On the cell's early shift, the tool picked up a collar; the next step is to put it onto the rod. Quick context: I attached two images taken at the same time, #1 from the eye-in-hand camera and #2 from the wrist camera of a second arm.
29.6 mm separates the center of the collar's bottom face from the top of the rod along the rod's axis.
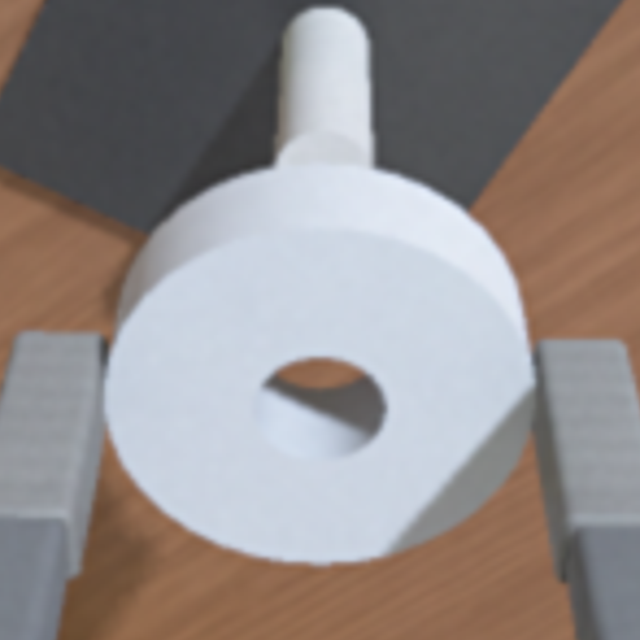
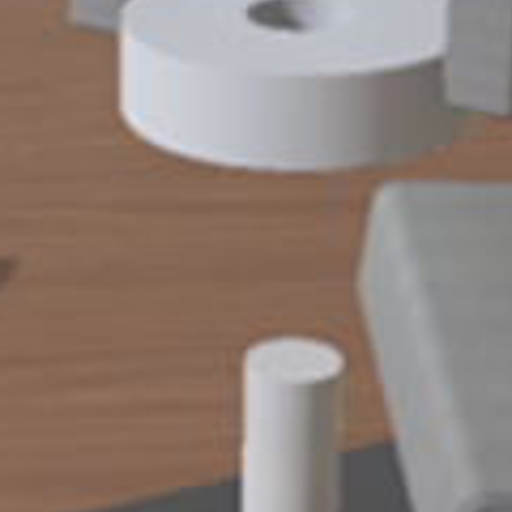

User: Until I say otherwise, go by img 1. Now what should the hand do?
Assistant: It's lined up and straight, so push it straight on.
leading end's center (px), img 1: x=320, y=339
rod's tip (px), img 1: x=324, y=173
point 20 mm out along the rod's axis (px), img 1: x=323, y=281
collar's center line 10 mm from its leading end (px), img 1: x=320, y=409
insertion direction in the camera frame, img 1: [-0.01, -0.62, 0.79]
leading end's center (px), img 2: x=299, y=105
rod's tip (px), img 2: x=293, y=360
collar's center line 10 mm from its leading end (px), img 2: x=300, y=13
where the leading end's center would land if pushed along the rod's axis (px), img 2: x=294, y=361
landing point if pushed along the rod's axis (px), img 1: x=322, y=172
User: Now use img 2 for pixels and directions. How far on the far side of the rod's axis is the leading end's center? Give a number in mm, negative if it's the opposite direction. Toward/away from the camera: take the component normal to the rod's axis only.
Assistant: -0.3
